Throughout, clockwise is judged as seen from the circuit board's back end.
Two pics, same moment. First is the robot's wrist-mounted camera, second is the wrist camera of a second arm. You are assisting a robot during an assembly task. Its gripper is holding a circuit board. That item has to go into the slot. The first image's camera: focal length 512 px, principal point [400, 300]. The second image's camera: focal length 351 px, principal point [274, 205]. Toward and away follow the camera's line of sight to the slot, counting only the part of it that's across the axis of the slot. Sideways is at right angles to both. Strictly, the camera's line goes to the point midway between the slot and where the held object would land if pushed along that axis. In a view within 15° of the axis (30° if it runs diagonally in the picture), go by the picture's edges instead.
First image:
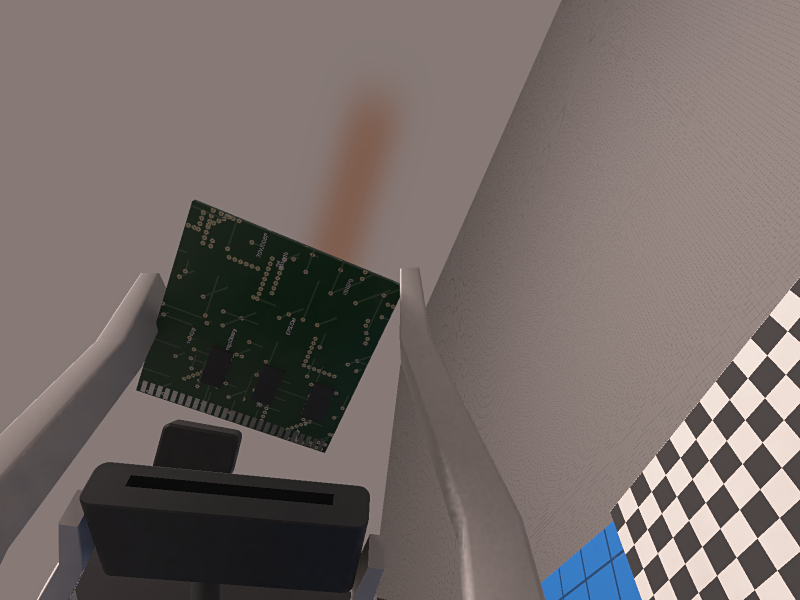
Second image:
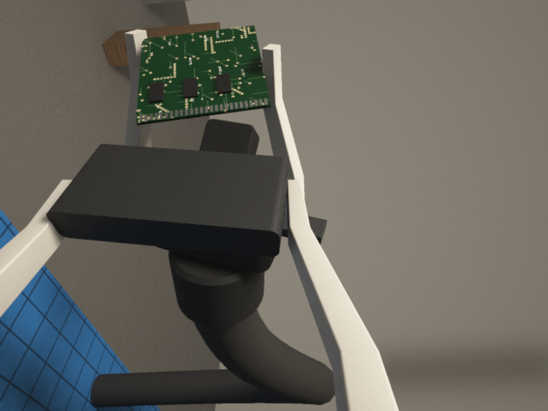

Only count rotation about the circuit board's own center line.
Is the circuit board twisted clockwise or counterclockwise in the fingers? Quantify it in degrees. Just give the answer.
3 degrees counterclockwise
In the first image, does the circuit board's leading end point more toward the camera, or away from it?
Away
